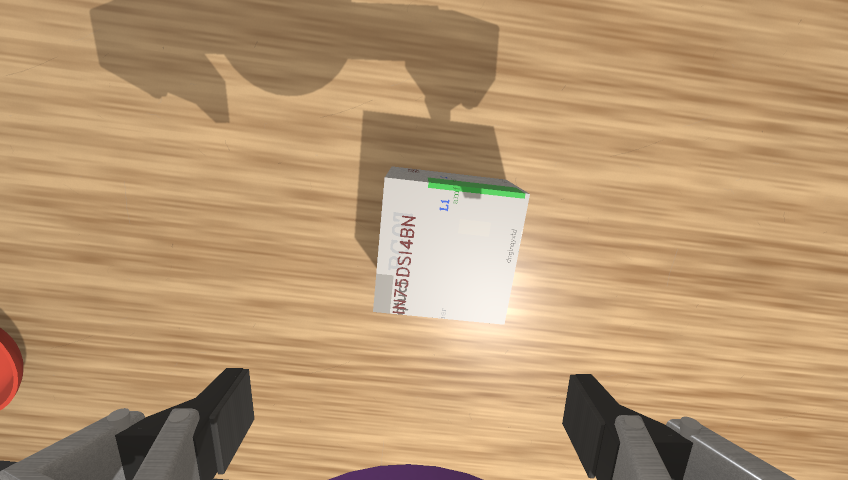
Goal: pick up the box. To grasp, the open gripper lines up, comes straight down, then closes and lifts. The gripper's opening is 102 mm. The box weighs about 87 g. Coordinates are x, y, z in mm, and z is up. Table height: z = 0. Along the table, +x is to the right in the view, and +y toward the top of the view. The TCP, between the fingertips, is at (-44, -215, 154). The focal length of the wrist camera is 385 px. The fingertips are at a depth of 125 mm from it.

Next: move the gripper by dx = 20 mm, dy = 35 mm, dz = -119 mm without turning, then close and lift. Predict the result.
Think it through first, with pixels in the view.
Open fingertips: (360, 209) and (531, 214)
Their height above the table: 36 mm
Way in: clear.
The fingers overlap it by 21 mm from their tips.
Width at the pads: 78 mm
Once gripped, the pads press on it head-on.
Weight: about 87 g
Center of mass: (444, 240), 21 mm horizontally from the middle of where it's gripped
The pads can hold that.
Answer: It's held firmly, and lifts cleanly.

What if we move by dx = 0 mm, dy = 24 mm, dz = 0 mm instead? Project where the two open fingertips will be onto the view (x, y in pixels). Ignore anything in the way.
(242, 328) and (573, 334)

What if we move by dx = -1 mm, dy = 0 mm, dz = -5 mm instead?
(254, 384) and (555, 389)
